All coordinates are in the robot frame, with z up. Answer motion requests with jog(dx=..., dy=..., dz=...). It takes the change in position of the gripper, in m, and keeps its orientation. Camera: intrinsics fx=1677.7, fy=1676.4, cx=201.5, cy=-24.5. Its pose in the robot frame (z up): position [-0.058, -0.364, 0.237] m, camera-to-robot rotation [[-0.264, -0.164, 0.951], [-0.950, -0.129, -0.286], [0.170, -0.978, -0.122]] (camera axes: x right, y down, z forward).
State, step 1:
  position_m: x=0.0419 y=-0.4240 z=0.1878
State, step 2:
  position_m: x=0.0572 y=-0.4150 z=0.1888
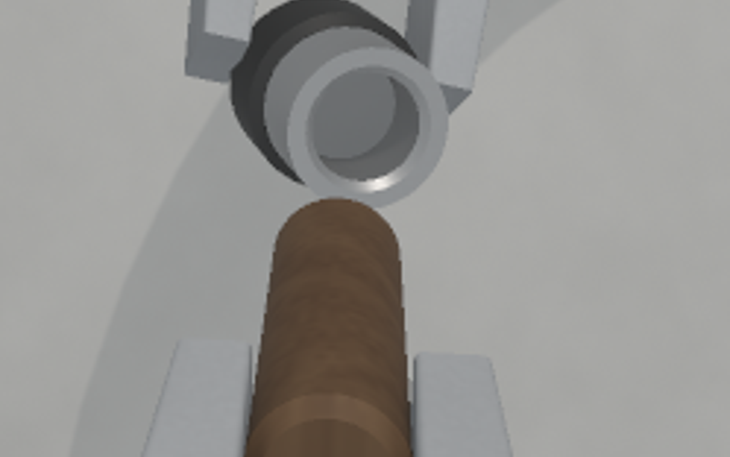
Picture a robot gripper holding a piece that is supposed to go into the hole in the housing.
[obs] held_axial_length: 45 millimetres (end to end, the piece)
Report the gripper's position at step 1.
x=0.0419 y=-0.4240 z=0.1878
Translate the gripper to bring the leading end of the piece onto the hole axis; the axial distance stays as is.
jog(dx=-0.0008, dy=-0.0107, dz=0.0062)
